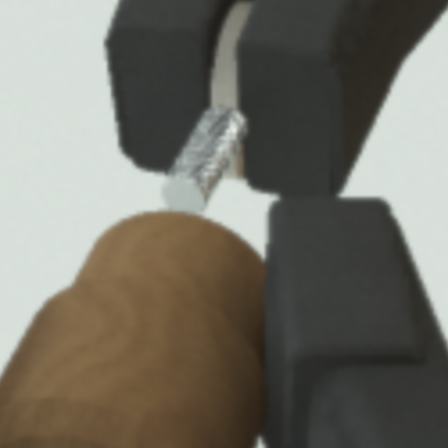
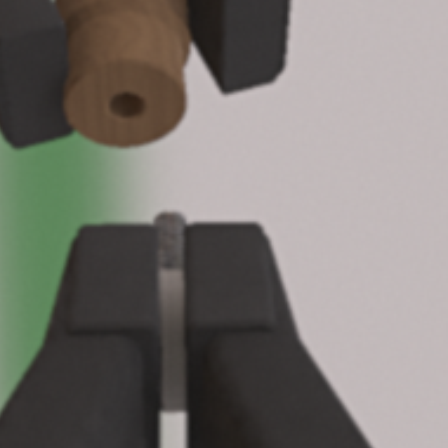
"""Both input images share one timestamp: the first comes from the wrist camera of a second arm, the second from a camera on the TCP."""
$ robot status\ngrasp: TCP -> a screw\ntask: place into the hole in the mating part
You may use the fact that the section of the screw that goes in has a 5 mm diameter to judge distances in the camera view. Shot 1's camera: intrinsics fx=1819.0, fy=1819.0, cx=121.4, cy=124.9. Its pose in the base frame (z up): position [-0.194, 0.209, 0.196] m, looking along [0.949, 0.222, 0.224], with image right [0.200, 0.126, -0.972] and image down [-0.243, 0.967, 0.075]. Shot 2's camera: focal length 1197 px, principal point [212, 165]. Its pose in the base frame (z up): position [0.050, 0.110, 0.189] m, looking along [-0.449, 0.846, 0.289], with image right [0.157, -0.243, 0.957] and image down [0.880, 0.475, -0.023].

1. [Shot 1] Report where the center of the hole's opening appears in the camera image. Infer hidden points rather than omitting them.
[182, 295]
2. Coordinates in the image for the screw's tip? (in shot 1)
[183, 197]
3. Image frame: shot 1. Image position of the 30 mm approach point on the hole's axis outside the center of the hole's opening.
[257, 133]
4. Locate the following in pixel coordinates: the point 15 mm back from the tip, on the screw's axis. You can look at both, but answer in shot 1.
[226, 121]
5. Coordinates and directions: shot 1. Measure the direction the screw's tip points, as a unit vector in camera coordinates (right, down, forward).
[-0.34, 0.52, -0.79]
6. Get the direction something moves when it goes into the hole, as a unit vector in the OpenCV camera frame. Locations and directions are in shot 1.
[-0.28, 0.48, -0.83]
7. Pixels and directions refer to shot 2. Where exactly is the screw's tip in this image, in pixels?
[170, 221]
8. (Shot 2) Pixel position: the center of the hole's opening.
[126, 107]
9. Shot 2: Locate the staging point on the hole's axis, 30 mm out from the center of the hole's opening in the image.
[135, 263]
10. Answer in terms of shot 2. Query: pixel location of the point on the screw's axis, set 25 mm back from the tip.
[172, 366]
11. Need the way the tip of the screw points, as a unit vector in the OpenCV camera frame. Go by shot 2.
[-0.03, -0.70, 0.72]
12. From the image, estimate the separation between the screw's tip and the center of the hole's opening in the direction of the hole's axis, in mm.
20 mm
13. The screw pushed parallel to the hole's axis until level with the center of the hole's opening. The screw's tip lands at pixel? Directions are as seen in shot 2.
[161, 119]
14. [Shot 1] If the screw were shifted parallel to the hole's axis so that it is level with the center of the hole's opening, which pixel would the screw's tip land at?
[126, 312]
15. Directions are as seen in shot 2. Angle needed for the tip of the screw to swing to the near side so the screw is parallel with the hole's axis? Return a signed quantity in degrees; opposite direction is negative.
+3
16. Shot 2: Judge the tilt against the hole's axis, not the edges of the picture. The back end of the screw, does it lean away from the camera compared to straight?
No
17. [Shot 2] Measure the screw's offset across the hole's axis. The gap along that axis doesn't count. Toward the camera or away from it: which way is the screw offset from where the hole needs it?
Away
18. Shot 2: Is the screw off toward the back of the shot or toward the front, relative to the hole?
Toward the back
